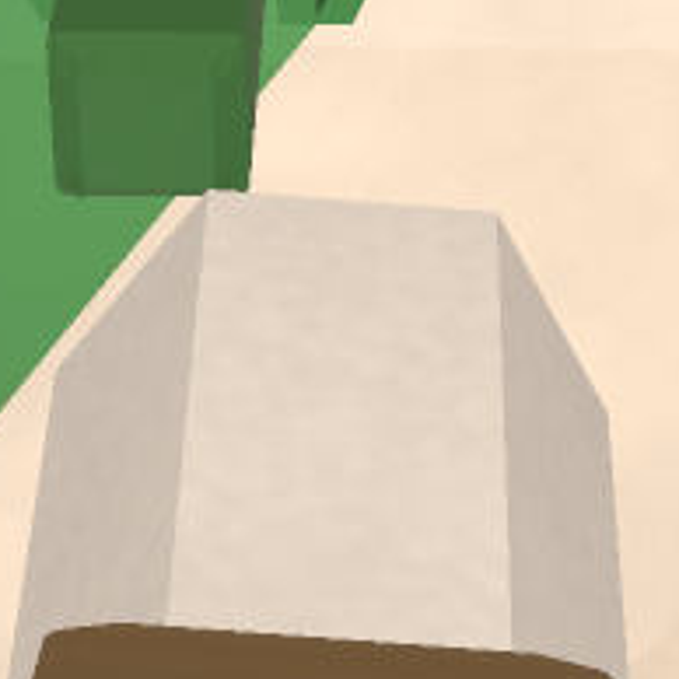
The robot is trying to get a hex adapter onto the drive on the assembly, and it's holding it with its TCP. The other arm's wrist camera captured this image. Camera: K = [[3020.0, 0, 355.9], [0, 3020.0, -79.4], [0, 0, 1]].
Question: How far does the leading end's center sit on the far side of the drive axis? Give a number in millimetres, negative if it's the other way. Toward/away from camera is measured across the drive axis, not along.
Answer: 0.2

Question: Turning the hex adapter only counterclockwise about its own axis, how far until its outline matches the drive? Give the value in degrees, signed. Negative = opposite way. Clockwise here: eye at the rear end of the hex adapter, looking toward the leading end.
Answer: 5

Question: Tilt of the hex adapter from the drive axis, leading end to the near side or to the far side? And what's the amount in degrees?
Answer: 1° to the near side

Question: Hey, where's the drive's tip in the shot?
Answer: (146, 134)

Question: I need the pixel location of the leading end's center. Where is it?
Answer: (332, 384)

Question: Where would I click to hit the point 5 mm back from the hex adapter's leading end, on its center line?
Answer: (328, 505)

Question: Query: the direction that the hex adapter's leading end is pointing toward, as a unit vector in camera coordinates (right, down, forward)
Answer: [0.02, -0.53, 0.85]

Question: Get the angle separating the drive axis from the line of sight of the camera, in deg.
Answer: 35

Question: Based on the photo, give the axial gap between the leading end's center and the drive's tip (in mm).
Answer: 11.4

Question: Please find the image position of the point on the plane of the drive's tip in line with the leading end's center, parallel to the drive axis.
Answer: (342, 157)

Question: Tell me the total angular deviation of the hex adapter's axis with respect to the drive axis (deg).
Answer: 1
